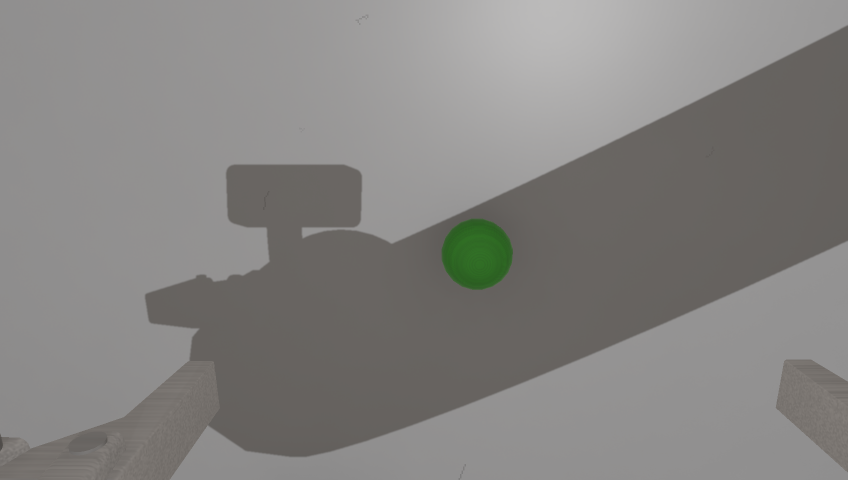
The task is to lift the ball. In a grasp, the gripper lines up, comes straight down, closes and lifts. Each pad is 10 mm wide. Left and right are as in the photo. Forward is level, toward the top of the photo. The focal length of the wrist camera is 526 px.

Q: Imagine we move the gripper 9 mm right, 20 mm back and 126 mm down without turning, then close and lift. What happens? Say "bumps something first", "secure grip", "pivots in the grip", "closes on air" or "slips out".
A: secure grip

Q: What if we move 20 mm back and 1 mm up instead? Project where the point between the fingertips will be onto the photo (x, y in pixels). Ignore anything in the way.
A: (492, 479)
